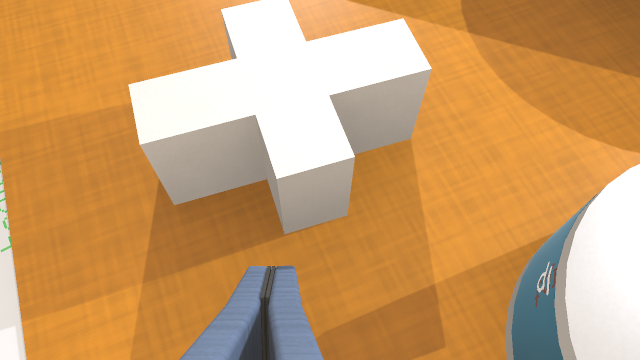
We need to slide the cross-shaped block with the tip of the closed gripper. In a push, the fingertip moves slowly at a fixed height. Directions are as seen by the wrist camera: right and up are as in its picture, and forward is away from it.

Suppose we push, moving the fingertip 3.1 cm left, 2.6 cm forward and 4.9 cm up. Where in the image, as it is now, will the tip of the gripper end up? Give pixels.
(171, 117)

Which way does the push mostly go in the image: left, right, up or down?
up

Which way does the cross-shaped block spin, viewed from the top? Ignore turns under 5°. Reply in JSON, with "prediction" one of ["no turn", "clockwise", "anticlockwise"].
{"prediction": "clockwise"}
